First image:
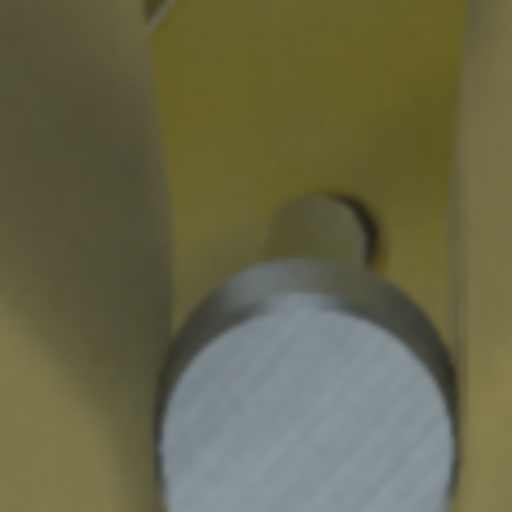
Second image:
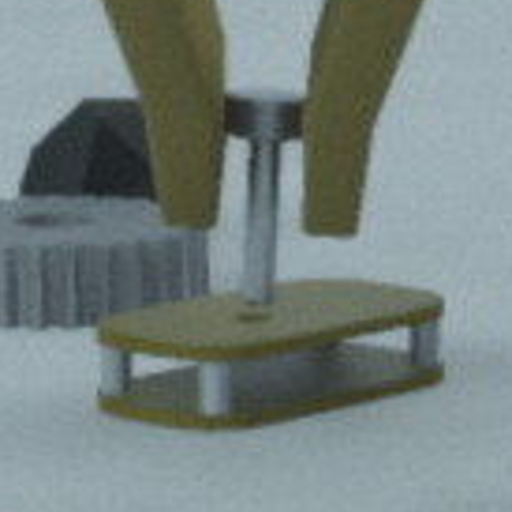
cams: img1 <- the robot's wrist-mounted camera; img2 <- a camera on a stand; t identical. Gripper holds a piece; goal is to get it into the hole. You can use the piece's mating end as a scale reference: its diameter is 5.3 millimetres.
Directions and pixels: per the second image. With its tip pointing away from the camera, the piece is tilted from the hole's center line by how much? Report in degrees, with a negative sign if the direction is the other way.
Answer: 1

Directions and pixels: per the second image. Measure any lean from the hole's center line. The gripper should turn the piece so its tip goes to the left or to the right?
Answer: So the tip goes to the right.

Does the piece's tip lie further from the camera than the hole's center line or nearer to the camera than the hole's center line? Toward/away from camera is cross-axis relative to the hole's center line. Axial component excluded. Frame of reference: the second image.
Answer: nearer

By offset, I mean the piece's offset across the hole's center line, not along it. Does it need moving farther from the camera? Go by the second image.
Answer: Yes.
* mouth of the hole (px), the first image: [330, 248]
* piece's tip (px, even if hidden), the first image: [313, 242]
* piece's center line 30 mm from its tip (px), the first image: [307, 435]
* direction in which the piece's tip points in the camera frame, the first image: [0.00, -0.42, 0.91]
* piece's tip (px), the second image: [257, 303]
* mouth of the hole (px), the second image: [251, 317]
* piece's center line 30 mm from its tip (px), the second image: [267, 107]
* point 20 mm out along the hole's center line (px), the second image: [251, 187]
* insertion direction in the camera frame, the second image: [0.00, 0.94, 0.34]
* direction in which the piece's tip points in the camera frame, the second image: [-0.05, 0.93, 0.35]
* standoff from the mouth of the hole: 2.5 mm
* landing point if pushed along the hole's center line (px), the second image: [257, 318]
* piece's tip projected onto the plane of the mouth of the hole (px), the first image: [311, 229]
